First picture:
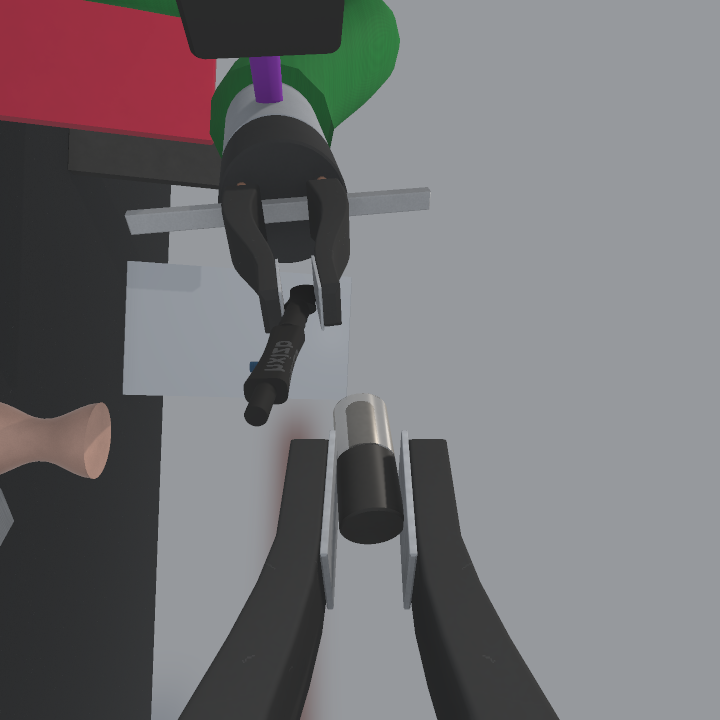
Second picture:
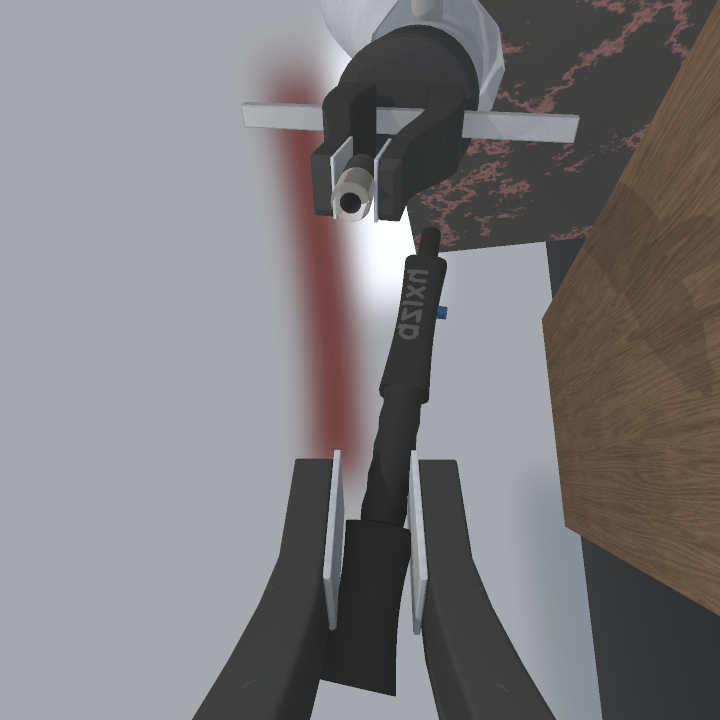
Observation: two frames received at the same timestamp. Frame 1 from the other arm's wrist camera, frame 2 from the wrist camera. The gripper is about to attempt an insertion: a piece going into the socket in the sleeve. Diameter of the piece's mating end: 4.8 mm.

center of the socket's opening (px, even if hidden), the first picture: (359, 410)
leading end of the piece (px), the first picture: (255, 416)
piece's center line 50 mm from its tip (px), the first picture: (290, 330)
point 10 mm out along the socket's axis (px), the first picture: (355, 374)
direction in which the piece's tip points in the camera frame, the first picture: [0.01, 0.40, -0.92]
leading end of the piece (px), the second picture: (431, 234)
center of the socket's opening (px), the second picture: (350, 203)
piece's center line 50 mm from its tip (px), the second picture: (400, 416)
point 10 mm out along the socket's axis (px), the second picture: (344, 219)
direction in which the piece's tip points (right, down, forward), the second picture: [0.19, -0.82, 0.54]
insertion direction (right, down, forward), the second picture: [0.12, -0.62, 0.78]
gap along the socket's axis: 5 mm
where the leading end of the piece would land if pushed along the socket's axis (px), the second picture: (431, 225)
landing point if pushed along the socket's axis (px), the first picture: (253, 436)
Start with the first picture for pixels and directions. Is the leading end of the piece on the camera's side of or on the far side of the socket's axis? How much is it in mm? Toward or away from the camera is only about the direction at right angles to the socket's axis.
far side, 7 mm
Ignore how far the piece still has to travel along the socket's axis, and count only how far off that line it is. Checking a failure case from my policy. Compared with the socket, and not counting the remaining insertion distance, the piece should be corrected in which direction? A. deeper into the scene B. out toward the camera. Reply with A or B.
B
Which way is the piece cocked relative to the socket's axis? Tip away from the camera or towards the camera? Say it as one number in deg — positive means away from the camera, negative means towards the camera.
-17
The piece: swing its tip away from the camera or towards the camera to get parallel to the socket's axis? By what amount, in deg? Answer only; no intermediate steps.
away, 17°
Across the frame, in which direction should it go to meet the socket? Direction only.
right
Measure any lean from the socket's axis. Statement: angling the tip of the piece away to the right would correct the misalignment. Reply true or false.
true
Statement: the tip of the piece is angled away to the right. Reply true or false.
false
